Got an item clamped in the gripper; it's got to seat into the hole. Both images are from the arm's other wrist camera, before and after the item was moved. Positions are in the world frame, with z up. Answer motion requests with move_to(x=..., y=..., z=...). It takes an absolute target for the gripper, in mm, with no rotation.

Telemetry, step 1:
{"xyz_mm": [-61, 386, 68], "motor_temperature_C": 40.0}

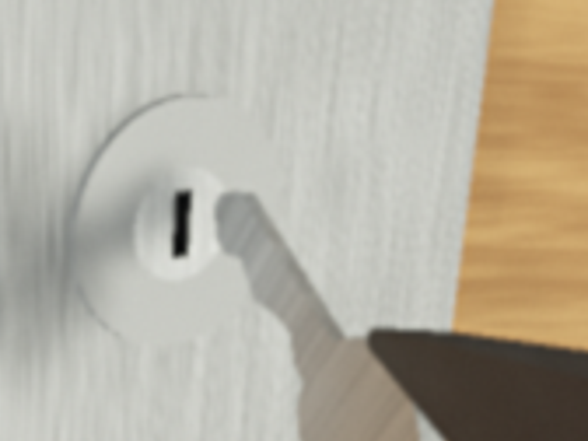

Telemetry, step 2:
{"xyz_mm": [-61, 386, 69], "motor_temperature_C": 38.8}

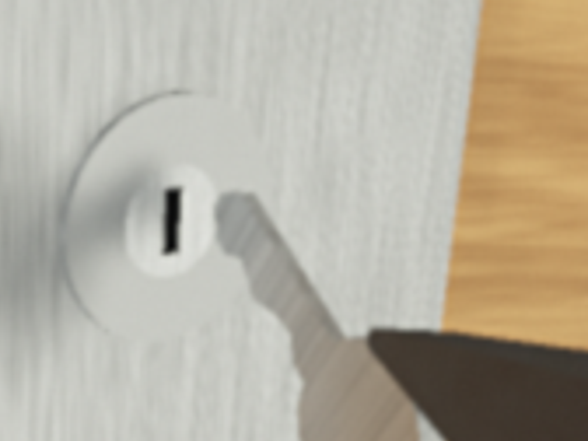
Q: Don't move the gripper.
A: move_to(x=-61, y=386, z=69)
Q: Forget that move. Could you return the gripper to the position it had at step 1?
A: move_to(x=-61, y=386, z=68)
